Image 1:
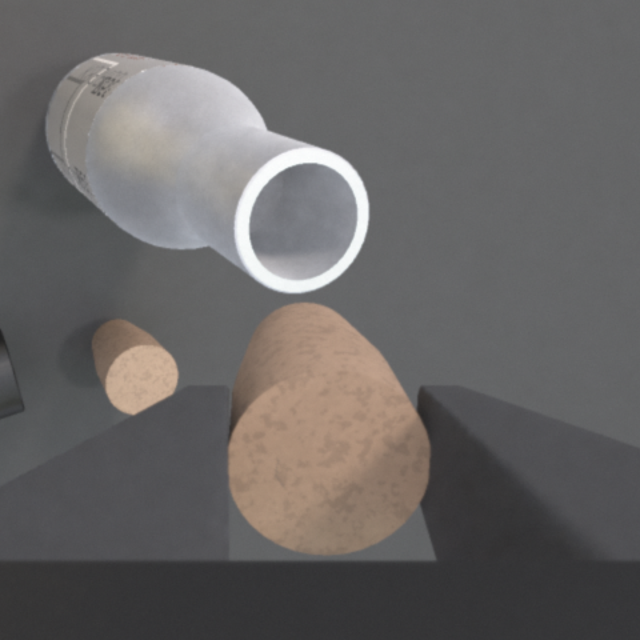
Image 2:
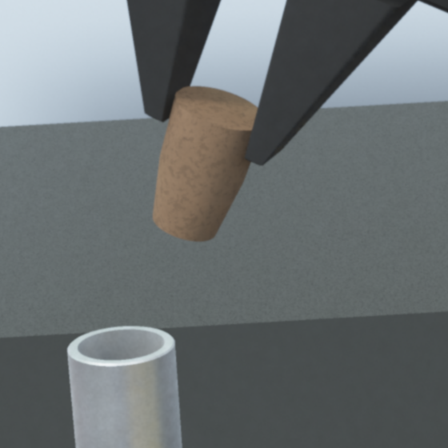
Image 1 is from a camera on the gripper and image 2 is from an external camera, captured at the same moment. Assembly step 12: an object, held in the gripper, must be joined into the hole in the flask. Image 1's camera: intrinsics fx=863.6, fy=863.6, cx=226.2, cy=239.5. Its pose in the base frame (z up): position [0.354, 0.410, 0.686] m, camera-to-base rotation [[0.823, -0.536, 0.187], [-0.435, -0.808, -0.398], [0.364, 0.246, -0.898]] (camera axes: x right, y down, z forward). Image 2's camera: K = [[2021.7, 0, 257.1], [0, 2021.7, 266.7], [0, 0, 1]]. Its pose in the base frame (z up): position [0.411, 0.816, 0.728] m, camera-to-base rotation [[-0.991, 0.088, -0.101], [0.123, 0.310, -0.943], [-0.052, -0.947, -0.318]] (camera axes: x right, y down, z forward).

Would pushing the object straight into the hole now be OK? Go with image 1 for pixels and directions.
No. Tilt the object's rear end 21° right, pivoting on its tip. Move the object 13.9 mm right and 12.2 mm up in the image. Then slide it straight in.
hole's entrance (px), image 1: (304, 222)
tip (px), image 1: (303, 355)
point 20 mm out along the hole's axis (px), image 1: (361, 251)
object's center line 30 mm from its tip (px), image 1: (326, 454)
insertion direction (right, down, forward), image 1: [-0.36, -0.25, 0.90]
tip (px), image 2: (184, 224)
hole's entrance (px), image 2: (121, 344)
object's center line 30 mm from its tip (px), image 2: (218, 116)
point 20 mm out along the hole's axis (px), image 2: (115, 268)
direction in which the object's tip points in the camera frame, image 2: [-0.28, 0.85, 0.44]
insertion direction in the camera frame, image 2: [0.05, 0.95, 0.32]
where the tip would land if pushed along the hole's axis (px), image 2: (191, 332)
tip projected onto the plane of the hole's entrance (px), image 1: (232, 296)
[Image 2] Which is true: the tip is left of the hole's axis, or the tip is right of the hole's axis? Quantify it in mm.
right, 17.7 mm
